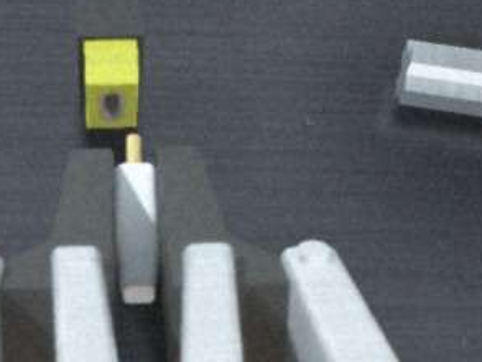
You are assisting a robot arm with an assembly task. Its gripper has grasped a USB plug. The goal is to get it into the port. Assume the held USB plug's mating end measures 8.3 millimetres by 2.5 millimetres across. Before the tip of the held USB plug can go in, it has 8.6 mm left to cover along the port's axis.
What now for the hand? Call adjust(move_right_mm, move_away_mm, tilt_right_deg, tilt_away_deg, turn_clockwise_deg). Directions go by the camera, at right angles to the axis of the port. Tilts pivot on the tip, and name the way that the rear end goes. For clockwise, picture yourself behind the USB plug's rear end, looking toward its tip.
adjust(-3.7, -0.5, 0, 2, 1)
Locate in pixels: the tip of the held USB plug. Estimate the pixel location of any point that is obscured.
(133, 146)
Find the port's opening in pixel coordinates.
(111, 106)
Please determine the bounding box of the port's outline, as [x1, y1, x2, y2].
[103, 93, 120, 119]
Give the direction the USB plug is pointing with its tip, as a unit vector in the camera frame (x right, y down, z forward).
[-0.02, -0.86, 0.51]
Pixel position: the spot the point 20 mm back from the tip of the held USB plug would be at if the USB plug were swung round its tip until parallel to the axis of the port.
(137, 243)
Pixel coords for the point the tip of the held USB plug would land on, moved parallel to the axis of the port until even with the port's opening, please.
(131, 107)
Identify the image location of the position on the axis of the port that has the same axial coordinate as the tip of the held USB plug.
(113, 145)
